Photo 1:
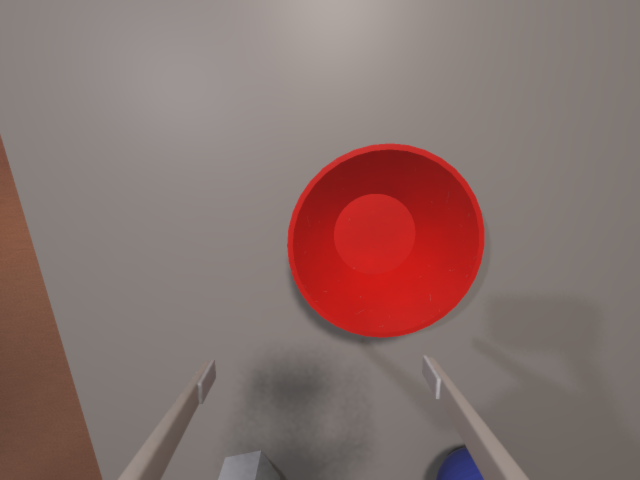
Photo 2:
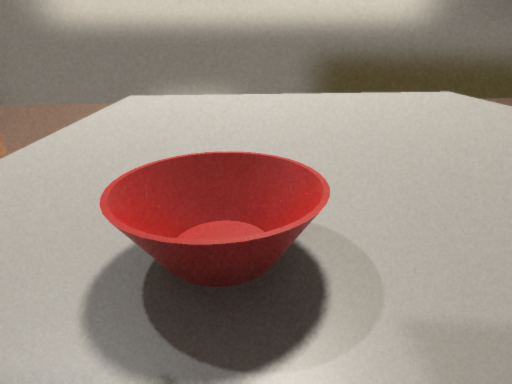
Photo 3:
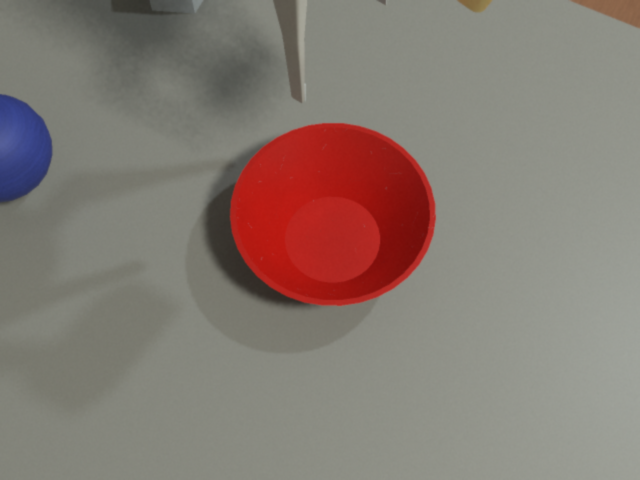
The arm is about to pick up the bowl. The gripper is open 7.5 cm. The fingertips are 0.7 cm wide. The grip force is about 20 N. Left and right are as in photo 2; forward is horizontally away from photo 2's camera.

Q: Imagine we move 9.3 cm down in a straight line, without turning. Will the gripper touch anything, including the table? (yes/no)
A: no
